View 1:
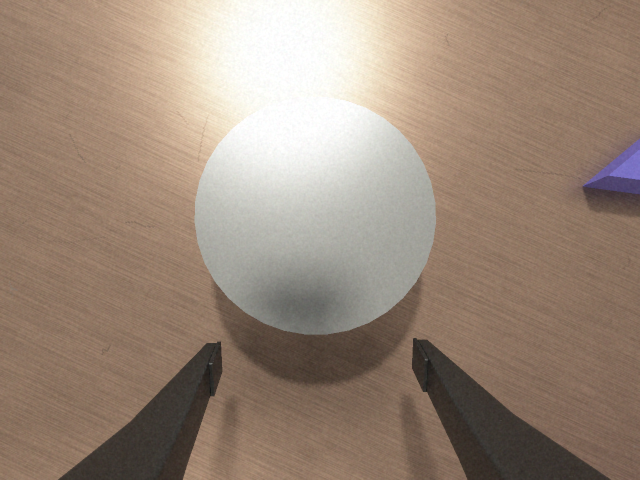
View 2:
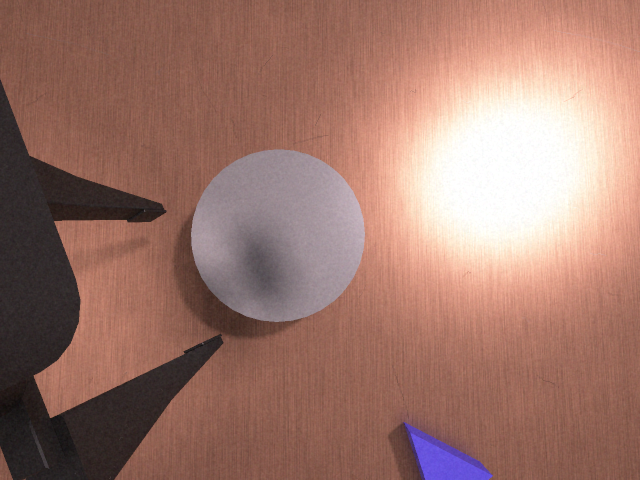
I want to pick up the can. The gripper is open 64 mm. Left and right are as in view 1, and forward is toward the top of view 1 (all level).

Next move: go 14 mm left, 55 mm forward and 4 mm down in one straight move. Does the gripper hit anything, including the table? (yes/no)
yes
